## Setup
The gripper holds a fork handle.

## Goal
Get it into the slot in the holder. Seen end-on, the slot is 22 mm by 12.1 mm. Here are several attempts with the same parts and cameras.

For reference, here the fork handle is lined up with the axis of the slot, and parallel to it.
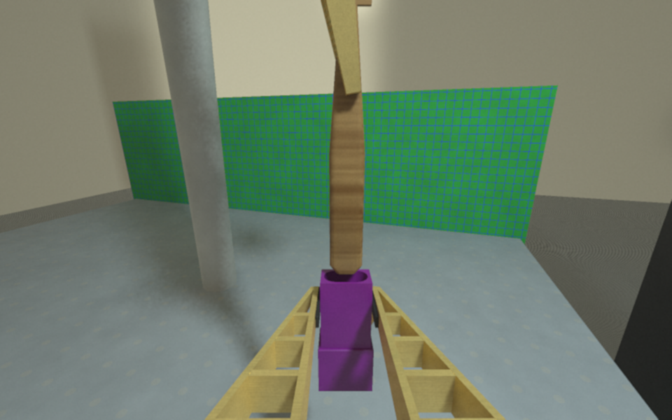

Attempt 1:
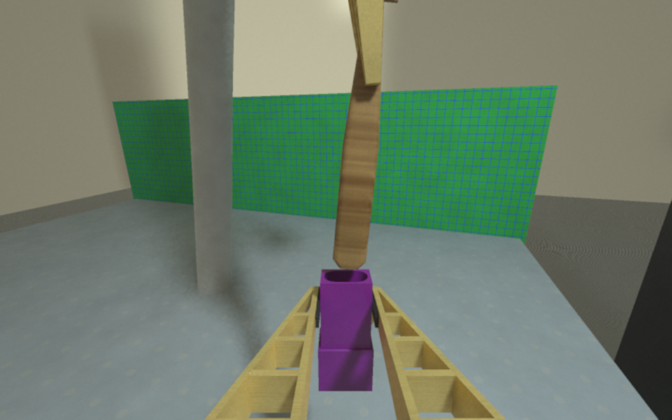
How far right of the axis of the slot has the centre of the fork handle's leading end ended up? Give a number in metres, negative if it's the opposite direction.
+0.0013
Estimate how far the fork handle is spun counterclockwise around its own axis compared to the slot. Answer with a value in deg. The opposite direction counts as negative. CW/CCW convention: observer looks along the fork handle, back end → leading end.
-2
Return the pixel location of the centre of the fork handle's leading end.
(348, 267)
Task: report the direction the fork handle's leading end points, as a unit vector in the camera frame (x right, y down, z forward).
[-0.09, 0.98, 0.19]

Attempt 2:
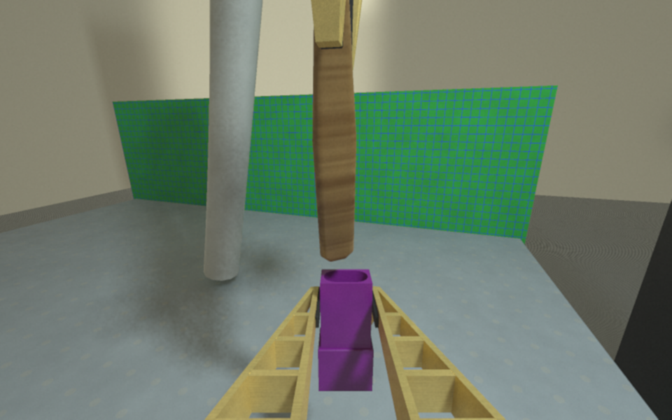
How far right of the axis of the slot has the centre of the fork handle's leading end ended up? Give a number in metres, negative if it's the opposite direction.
-0.0043
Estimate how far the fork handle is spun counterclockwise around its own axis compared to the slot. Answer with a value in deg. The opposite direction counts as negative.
+16
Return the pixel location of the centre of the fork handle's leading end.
(337, 257)
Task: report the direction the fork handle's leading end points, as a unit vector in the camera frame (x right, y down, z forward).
[0.02, 0.82, 0.57]

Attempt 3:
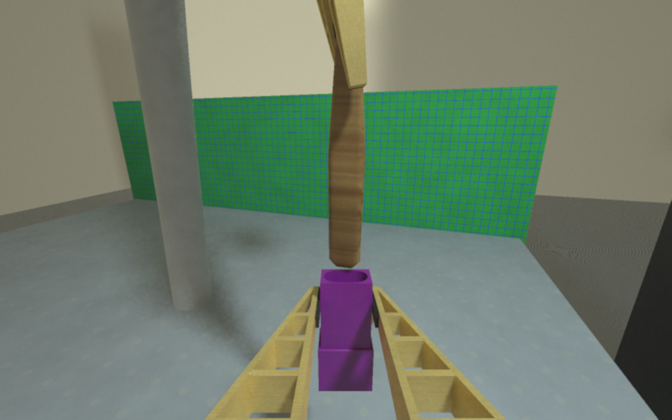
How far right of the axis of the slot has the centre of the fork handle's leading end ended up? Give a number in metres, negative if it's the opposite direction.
-0.0009
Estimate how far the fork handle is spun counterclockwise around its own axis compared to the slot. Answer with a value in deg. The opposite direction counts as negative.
-12
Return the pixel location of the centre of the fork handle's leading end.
(344, 265)
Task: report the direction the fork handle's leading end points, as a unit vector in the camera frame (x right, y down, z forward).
[0.00, 0.90, 0.44]

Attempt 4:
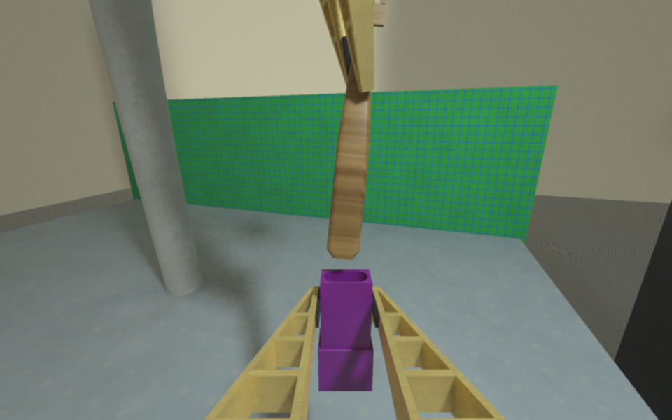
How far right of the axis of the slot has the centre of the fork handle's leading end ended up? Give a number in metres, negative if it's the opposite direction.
-0.0019
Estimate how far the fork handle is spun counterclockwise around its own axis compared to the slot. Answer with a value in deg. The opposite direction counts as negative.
-2
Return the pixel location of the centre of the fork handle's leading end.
(342, 258)
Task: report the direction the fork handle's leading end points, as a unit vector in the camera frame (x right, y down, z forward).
[-0.10, 1.00, 0.00]

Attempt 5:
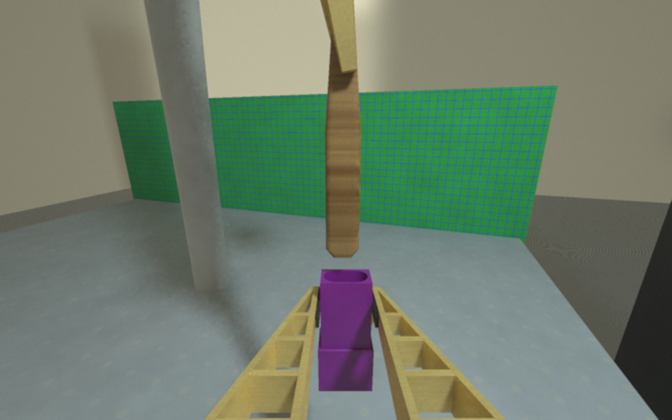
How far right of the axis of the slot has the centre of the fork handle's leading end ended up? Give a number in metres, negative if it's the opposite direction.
-0.0018
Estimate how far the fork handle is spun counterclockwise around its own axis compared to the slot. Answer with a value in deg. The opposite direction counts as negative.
0
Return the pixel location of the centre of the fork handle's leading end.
(342, 256)
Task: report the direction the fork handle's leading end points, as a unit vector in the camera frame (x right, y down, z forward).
[0.00, 0.97, 0.24]

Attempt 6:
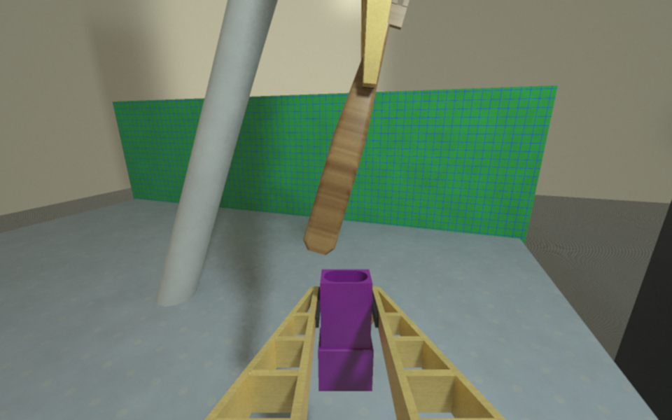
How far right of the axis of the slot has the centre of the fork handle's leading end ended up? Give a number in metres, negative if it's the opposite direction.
-0.0144
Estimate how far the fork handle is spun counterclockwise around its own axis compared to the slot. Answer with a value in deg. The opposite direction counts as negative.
-2
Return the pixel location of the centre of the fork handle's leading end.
(316, 252)
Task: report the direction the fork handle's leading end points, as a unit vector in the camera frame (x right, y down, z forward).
[-0.28, 0.96, 0.00]

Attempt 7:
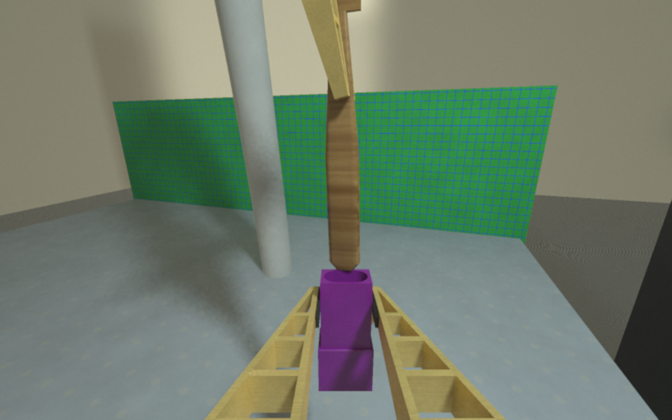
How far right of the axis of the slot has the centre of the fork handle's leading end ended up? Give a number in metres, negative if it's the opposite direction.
-0.0006
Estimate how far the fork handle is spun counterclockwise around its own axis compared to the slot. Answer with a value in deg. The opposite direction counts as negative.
-14
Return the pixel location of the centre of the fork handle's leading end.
(344, 268)
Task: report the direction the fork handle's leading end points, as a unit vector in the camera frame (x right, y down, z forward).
[0.03, 0.96, 0.27]
